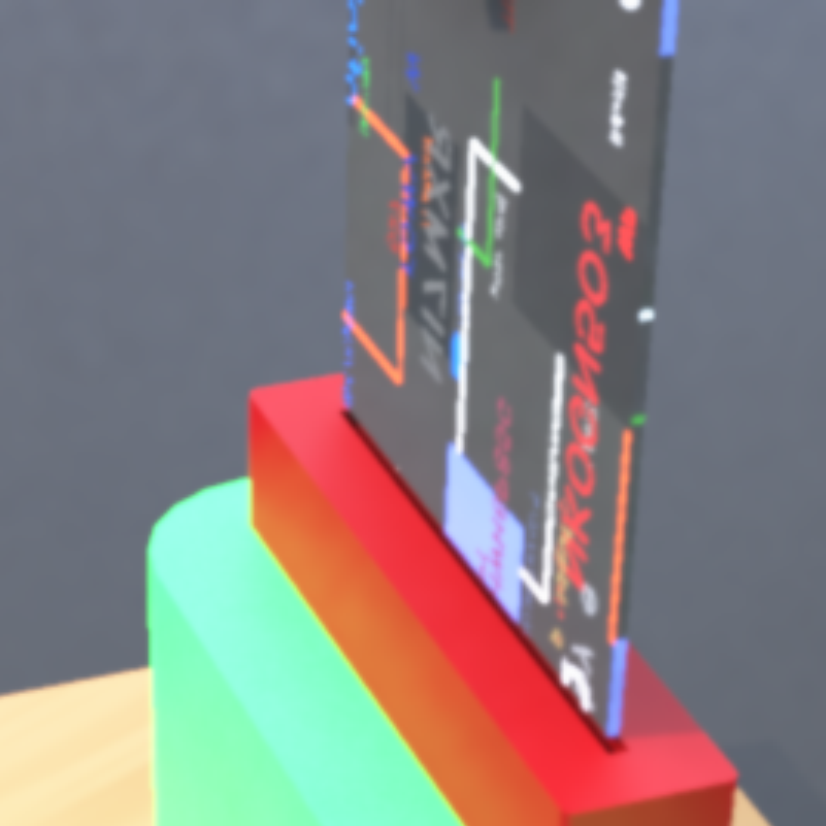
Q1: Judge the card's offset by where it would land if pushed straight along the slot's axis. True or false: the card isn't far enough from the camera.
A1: False
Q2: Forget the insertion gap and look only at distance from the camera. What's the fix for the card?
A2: Move it toward the camera.
